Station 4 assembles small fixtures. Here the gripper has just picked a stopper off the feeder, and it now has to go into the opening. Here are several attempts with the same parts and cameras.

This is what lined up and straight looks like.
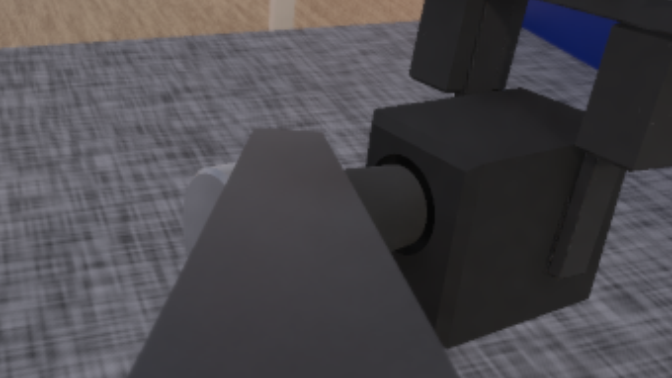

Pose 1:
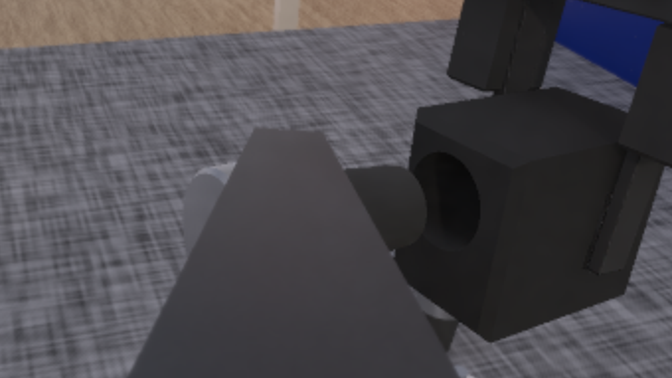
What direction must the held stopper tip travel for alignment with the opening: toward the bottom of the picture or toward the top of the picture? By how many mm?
down, 1 mm
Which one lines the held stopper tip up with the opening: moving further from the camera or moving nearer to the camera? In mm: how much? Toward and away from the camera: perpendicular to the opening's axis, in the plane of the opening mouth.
nearer, 2 mm
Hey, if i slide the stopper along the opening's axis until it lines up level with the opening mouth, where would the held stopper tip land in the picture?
(435, 196)

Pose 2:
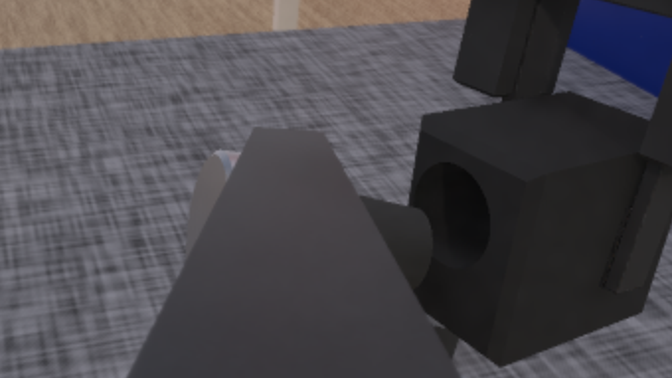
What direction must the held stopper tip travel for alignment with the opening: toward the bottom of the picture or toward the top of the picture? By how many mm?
up, 5 mm
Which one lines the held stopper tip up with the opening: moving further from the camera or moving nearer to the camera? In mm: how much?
nearer, 8 mm
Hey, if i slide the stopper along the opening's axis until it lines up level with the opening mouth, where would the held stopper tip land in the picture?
(429, 244)

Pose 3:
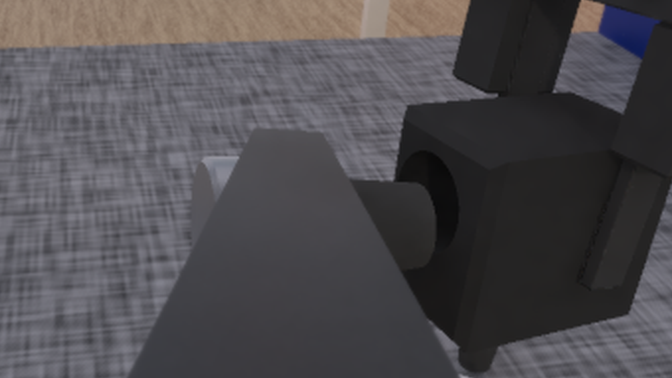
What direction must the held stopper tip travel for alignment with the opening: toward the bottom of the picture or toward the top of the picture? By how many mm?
up, 4 mm
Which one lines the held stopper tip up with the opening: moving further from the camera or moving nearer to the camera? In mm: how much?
further, 2 mm
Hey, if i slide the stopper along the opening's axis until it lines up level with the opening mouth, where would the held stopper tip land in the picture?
(434, 222)

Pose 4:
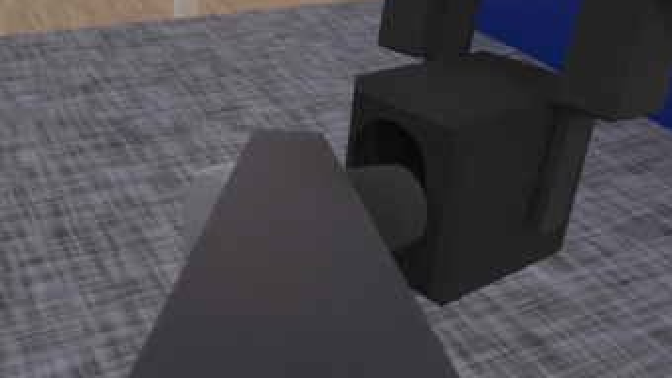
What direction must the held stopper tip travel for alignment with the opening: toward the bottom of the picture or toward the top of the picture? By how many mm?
up, 8 mm
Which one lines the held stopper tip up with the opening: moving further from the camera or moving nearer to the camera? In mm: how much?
further, 2 mm
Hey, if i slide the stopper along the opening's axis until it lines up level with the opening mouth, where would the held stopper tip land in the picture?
(404, 203)
